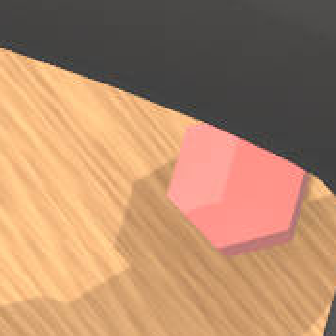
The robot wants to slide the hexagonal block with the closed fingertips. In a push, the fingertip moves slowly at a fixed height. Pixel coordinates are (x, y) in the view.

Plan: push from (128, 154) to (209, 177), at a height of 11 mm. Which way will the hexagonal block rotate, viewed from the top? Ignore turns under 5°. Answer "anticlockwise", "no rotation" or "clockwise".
no rotation
